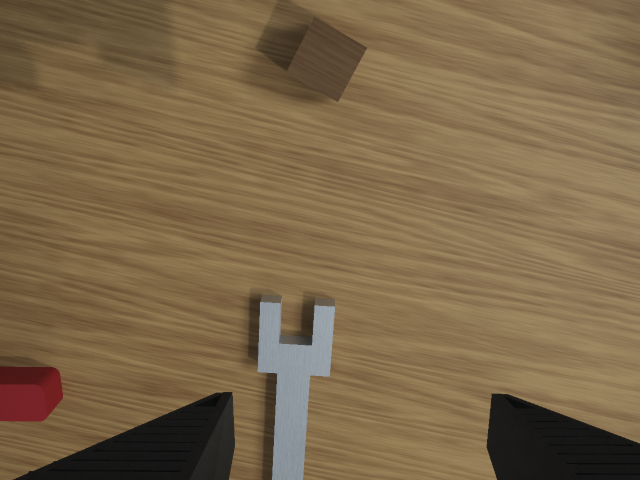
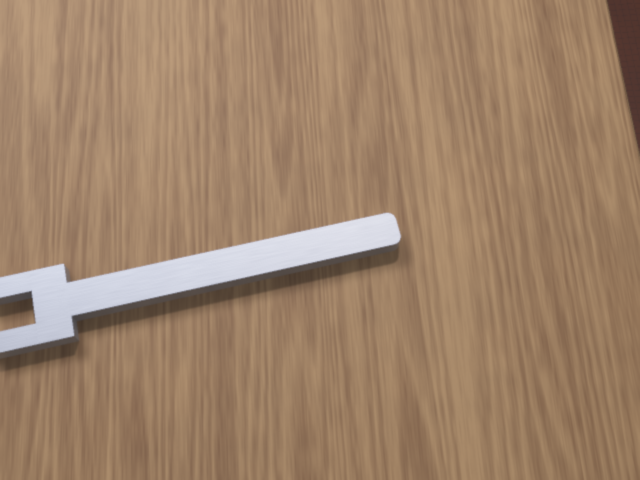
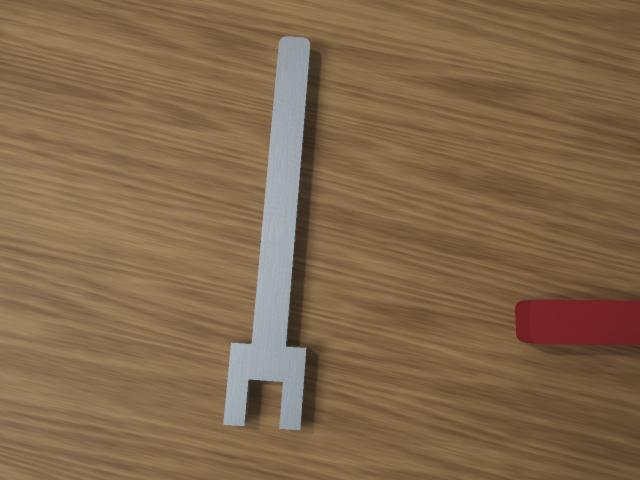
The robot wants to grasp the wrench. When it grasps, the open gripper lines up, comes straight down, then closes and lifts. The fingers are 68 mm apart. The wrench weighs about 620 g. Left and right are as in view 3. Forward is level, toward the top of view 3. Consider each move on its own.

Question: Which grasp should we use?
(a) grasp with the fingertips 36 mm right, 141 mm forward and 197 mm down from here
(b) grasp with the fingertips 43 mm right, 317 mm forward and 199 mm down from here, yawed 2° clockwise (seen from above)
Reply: (a)

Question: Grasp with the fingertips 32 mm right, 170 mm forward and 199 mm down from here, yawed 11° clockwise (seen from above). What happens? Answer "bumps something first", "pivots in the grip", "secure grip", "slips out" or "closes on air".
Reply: secure grip

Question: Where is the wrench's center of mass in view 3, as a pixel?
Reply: (278, 240)

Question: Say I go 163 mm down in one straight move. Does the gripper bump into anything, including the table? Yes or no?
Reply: No

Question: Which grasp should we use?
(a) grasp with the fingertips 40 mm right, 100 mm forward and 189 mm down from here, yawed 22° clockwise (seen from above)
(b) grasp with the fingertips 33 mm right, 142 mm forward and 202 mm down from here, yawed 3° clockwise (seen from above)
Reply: (b)

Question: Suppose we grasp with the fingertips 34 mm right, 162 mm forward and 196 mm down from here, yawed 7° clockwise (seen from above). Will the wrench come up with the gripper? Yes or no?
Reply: Yes

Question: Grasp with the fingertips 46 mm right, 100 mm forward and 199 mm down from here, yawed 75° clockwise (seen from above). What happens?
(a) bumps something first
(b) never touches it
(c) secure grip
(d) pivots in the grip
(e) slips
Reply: a

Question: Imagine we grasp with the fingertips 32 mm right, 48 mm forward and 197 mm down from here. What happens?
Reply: It swings in the fingers, since they grip too far from its center of mass.

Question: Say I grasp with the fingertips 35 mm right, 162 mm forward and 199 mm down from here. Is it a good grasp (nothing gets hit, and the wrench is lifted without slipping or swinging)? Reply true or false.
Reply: true

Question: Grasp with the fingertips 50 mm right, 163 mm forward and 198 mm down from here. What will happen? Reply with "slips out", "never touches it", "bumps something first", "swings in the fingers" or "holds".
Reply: holds
